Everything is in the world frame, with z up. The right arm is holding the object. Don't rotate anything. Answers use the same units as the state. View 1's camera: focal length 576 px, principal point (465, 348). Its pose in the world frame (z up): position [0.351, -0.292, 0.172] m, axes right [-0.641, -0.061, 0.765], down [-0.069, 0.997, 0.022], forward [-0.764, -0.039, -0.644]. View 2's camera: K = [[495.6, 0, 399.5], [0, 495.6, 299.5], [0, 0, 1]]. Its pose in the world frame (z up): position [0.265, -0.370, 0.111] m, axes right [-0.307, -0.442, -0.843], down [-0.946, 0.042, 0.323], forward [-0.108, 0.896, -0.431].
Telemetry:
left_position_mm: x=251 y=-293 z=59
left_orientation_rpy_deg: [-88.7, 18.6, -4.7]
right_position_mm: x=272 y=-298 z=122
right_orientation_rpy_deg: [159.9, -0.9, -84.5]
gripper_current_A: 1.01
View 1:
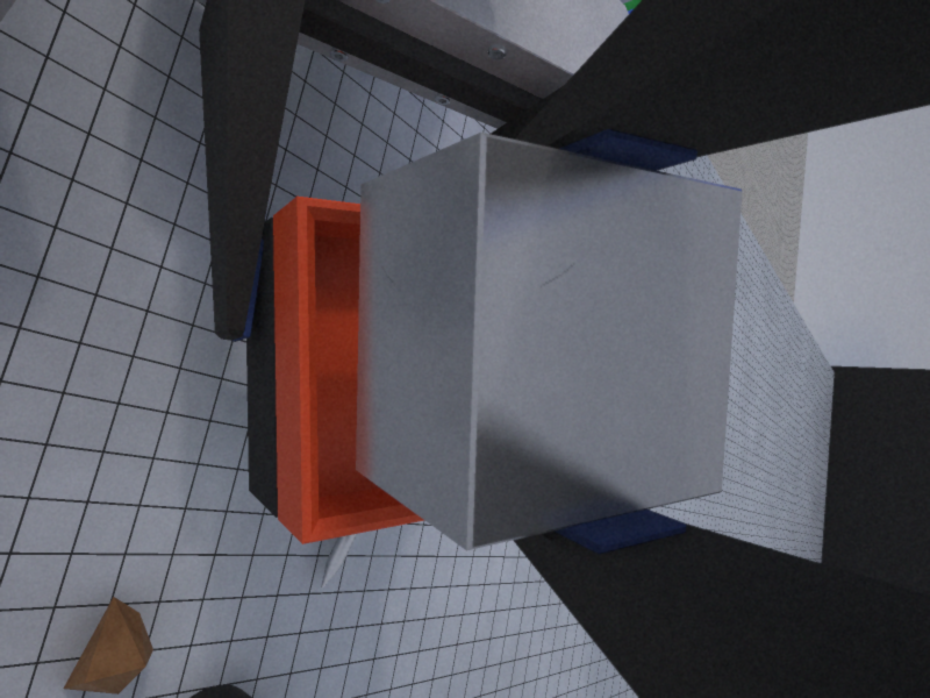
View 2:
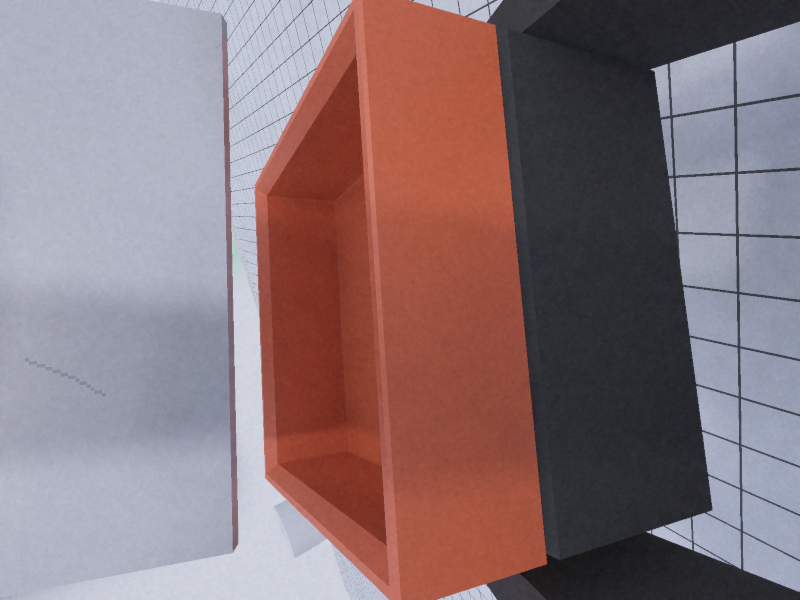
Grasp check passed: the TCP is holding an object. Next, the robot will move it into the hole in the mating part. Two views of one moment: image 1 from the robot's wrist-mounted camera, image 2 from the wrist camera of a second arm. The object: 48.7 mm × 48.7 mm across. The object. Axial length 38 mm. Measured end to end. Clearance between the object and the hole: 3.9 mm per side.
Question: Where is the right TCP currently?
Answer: x=272 y=-298 z=122
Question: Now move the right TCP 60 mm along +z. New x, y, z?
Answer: x=272 y=-298 z=182
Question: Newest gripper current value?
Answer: 1.01 A
